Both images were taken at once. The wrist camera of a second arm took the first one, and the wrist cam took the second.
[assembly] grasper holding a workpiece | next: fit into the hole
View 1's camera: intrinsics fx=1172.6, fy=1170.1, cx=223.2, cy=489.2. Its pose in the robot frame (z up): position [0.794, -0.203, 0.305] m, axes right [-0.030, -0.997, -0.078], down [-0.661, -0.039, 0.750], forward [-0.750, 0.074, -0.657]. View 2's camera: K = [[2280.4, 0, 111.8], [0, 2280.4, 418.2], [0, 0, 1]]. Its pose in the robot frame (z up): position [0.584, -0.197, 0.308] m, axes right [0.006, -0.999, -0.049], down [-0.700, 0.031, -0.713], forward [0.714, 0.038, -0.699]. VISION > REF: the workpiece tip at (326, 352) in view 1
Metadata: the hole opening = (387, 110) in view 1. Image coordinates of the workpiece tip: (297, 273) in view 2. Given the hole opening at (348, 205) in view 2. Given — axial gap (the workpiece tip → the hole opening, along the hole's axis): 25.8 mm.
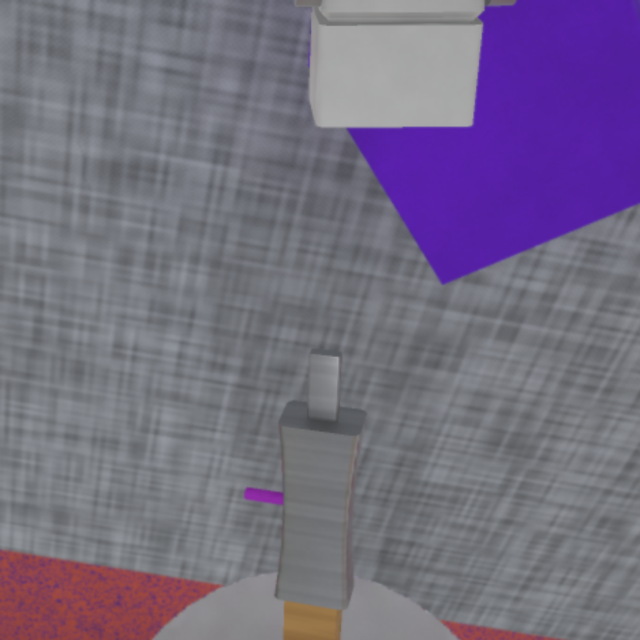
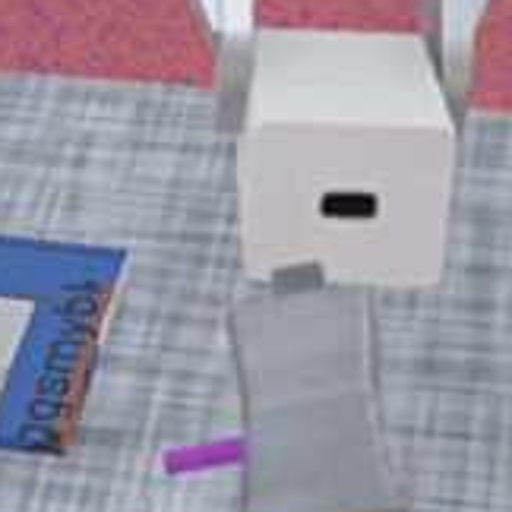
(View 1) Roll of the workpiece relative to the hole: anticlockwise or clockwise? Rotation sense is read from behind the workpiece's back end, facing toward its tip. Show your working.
Across its tip, its midline runs from (310, 350) to (342, 354)
Matched to the hole, that would run from (309, 352) to (342, 352)
So it's rolled about 15° anticlockwise
=> Anticlockwise

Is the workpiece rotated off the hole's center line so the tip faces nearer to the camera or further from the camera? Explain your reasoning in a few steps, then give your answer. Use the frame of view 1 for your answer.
Tip at (326, 352)
30 mm back along its center line: (316, 558)
If it were straight, that would be at (316, 567)
The difference has a component of 8.7 px further from the camera
At about 4.47 px/mm, that's 8.7 / 4.47 = 1.9 mm
Its back end leans asin(1.9 / 30) = 4° that way, so its tip points nearer to the camera
=> Nearer

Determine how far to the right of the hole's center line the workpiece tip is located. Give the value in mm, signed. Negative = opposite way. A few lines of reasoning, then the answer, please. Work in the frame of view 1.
Tip at (326, 352), hole at (387, 110)
Gap along the axis ≈ 25.8 mm
Pushed straight in, it lands at (336, 122)
Its miss has a component of 50.5 px to the left
Scale that way ≈ 9.63 px/mm
Offset = 50.5 / 9.63 = 5.2 mm
=> -5.2

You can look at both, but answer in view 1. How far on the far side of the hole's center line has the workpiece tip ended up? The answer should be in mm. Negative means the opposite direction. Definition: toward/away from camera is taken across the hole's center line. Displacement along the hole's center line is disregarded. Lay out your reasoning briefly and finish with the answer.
View 1: tip at (326, 352), hole at (387, 110)
View 2: tip at (297, 273), hole at (348, 205)
Let g be the gap along the axis, d the offset away from view 1's camera, and s the offset to the right in view 1
s ≈ -5.2 mm
In view 1 it looks 26.5 mm out along the axis: 0.97 g - 0.23 d = 26.5
In view 2 it looks 3.9 mm out along the axis: 0.38 g + 0.91 d + 0.14 s = 3.9
Solving: g = 26.0 mm, d = -5.8 mm
=> -5.8
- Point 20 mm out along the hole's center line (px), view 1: (375, 287)
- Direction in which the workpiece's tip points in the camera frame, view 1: [-0.01, -0.82, -0.58]
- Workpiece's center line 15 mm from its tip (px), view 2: (309, 382)
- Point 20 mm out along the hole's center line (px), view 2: (368, 309)
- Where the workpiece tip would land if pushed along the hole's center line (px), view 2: (280, 142)
